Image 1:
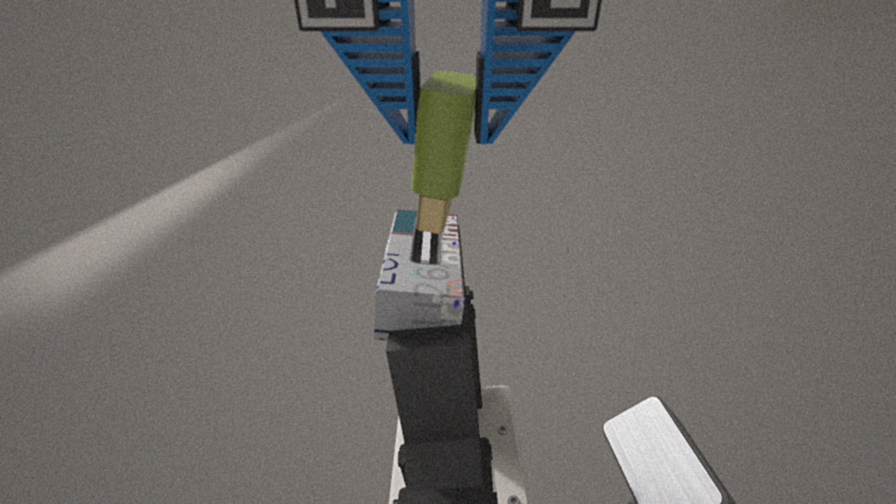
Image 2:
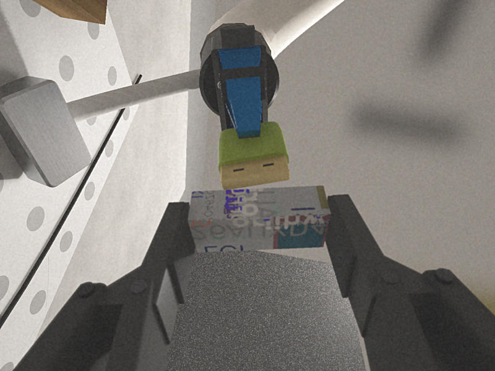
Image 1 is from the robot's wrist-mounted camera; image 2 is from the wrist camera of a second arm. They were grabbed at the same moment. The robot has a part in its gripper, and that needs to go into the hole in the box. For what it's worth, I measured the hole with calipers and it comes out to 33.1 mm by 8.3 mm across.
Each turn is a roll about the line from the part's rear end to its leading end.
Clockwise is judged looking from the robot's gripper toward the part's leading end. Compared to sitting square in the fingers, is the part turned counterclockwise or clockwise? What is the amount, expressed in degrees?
clockwise, 6.2 degrees
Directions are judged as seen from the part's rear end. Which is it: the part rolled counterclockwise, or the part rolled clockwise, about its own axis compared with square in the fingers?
clockwise
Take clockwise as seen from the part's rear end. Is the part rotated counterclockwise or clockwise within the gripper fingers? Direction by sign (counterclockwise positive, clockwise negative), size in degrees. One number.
-6.2
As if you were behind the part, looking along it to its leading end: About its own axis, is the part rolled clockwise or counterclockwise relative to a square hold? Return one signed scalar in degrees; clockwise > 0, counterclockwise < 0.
6.2
